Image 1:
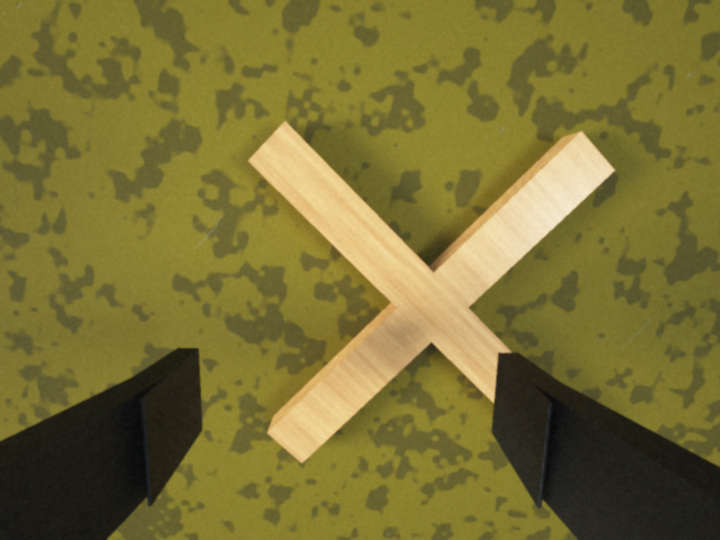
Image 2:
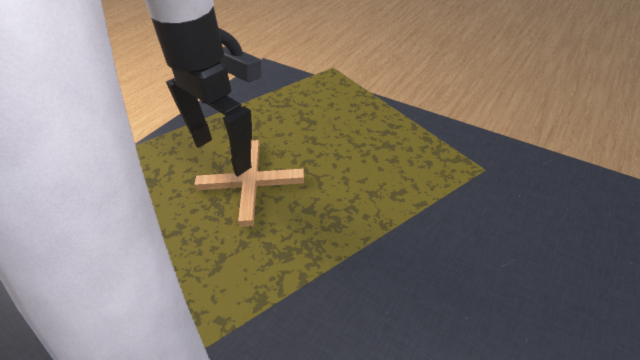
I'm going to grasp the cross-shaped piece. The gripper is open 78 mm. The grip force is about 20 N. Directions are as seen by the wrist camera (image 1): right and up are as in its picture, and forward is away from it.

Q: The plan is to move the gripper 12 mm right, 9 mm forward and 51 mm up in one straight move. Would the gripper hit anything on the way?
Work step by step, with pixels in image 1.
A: Path of the gripper's tip: (349, 391) to (390, 206)
Height above the table: 41 mm to 24 mm
Nothing is in the way.
Answer: No.

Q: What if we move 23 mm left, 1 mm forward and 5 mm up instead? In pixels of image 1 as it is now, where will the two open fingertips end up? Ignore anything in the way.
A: (118, 368) and (409, 372)
